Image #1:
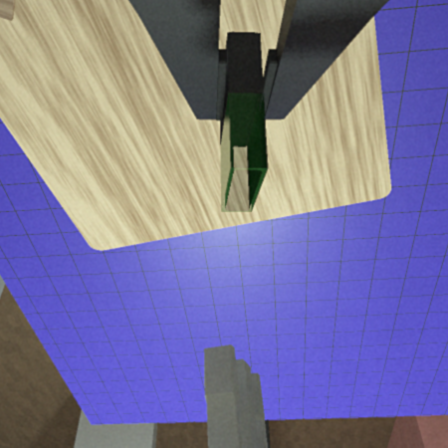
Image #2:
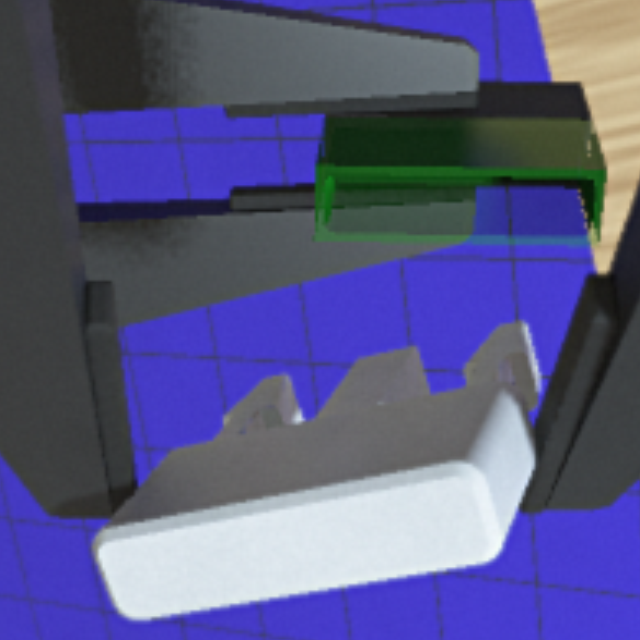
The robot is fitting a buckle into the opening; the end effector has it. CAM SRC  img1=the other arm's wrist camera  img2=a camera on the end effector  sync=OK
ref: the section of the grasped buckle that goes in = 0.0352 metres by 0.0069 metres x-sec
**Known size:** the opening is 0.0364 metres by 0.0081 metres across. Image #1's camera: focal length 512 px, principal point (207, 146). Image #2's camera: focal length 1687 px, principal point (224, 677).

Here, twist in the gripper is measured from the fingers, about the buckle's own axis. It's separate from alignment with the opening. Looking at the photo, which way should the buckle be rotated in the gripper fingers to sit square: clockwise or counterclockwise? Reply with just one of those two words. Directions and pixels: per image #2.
clockwise

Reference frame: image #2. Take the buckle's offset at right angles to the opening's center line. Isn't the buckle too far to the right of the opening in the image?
No

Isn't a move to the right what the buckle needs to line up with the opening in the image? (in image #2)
Yes

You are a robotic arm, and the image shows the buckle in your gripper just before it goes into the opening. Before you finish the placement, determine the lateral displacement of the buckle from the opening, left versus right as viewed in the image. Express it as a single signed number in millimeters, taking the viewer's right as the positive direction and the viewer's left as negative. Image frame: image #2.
-8 mm

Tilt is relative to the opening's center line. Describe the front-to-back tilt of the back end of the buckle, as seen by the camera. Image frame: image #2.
Leaning toward the camera

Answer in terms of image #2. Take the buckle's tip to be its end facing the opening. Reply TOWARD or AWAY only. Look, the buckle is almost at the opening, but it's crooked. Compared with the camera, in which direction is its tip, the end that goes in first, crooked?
AWAY

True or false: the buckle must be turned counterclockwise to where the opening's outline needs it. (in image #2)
False

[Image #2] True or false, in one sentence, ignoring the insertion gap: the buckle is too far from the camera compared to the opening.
True, it is too far from the camera.

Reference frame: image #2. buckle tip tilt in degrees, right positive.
12

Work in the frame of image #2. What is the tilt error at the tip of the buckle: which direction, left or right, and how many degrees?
Right, 12°
